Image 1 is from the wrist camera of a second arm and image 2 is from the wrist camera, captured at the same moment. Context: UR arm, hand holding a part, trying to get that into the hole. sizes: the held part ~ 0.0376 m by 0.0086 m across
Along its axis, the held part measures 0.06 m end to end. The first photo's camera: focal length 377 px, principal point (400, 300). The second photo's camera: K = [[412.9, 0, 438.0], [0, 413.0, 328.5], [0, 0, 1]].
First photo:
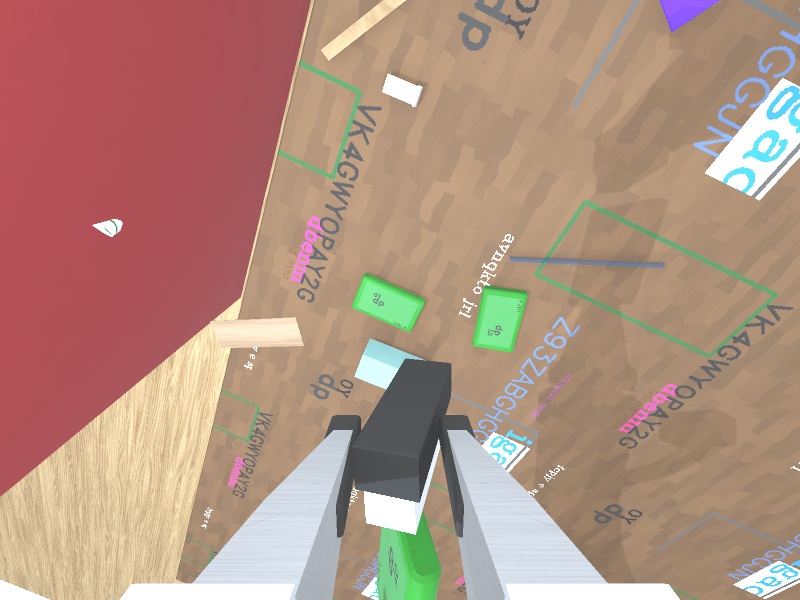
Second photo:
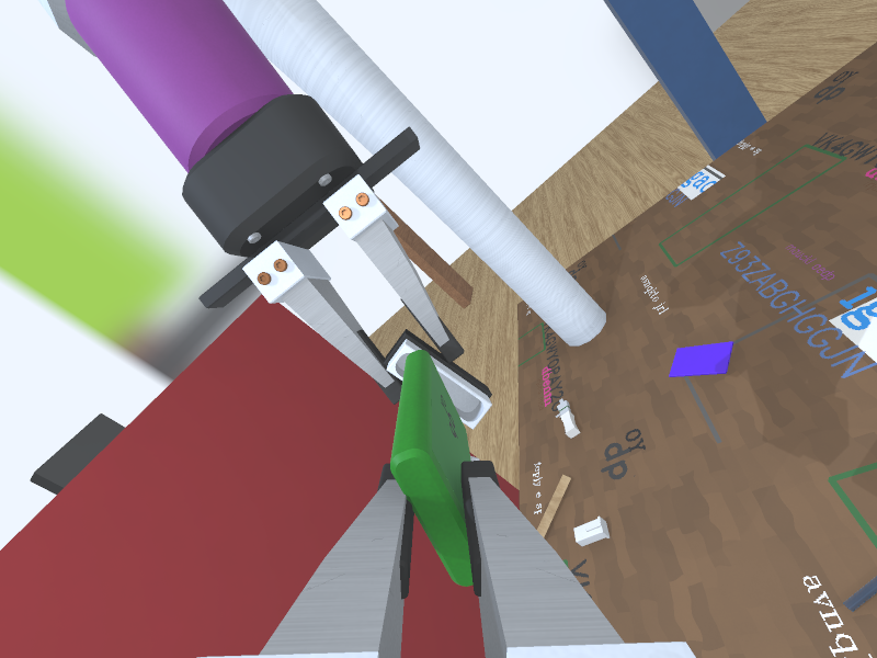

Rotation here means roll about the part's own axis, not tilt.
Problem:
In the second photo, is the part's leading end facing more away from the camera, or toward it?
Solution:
Away

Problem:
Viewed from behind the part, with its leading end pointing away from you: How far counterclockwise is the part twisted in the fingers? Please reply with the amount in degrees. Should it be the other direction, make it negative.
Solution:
23

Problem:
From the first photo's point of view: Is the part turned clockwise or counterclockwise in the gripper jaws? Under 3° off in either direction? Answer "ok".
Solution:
Clockwise

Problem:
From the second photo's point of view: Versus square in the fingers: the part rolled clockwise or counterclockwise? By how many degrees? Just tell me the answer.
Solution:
Counterclockwise, 23°

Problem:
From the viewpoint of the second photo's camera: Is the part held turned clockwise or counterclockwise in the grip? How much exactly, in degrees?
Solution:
Counterclockwise, 23°
